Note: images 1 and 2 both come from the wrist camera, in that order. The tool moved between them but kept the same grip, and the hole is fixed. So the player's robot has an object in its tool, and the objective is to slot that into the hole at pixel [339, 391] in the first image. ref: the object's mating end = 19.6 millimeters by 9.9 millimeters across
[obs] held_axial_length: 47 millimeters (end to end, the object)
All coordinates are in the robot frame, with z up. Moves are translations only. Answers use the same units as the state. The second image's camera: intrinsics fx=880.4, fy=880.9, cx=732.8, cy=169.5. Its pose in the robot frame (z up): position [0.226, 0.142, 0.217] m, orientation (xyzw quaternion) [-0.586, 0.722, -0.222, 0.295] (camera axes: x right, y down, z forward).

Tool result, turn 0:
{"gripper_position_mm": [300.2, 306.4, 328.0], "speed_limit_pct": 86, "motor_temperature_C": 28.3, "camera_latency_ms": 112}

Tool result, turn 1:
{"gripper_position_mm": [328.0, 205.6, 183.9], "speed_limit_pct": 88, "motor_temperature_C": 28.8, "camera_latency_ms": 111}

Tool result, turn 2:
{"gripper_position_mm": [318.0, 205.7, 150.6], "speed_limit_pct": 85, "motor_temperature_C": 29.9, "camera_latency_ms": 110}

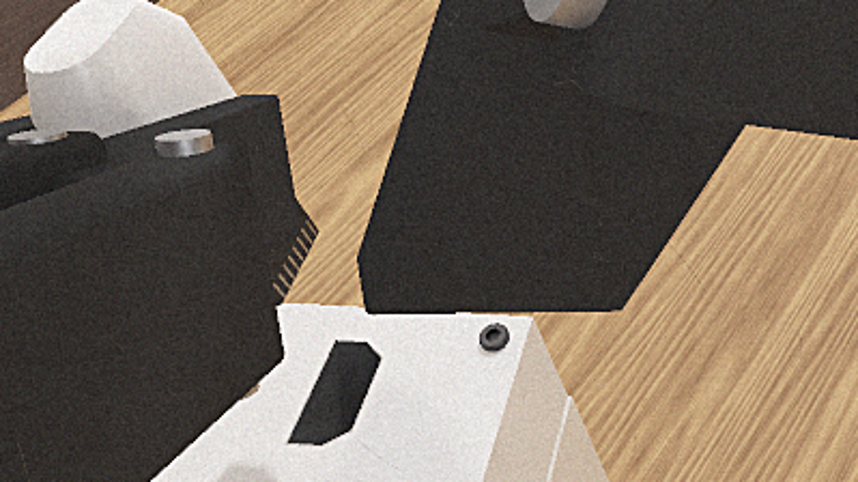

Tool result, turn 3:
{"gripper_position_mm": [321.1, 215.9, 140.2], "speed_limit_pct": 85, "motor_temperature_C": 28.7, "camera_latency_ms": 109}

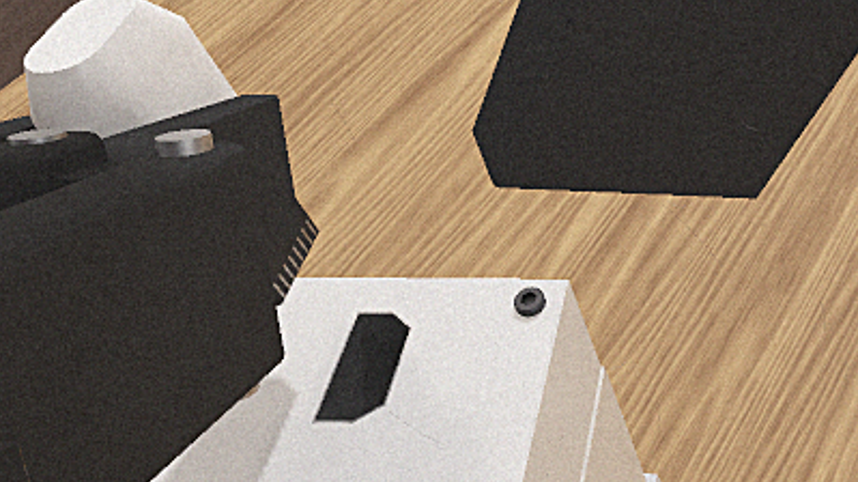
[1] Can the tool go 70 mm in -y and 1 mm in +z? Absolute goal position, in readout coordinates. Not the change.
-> [321.1, 145.9, 141.2]
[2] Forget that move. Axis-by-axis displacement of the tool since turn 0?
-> [20.9, -90.5, -187.8]
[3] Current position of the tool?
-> [321.1, 215.9, 140.2]
